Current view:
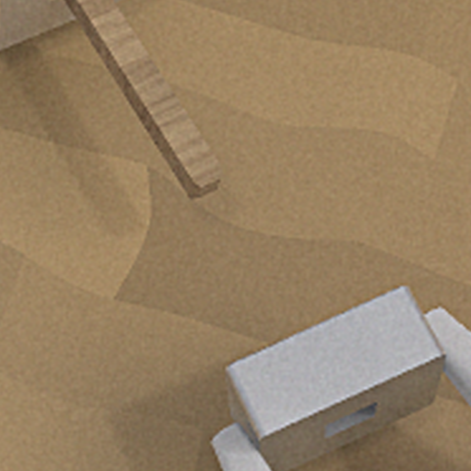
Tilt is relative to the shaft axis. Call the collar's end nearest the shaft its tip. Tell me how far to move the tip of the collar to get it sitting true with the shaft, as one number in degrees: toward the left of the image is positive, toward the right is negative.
5°
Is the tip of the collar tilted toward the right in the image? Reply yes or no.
yes
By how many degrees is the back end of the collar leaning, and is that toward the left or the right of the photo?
5°, toward the left.
